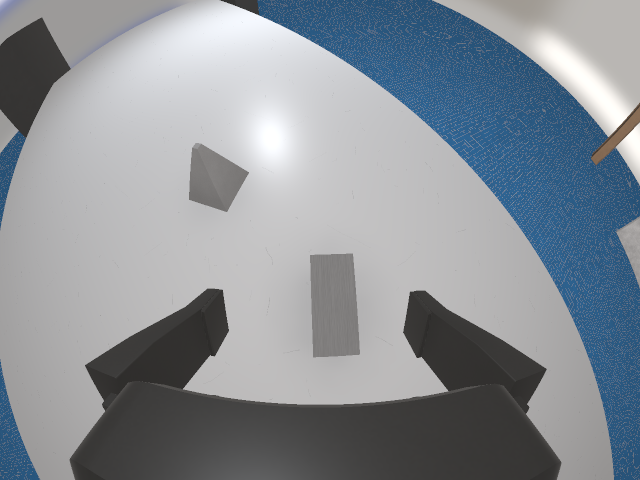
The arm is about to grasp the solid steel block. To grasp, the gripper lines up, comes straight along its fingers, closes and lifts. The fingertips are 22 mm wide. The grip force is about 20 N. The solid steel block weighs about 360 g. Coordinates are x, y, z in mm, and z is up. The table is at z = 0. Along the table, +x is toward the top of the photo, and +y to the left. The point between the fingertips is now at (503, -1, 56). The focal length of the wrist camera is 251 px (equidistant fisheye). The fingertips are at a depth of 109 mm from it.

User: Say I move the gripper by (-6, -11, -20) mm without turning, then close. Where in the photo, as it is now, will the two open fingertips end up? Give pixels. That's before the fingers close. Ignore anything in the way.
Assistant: (257, 326) and (412, 325)

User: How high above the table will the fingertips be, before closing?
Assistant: 36 mm

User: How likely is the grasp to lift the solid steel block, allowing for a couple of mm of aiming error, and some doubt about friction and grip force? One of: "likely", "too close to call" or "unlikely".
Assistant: too close to call
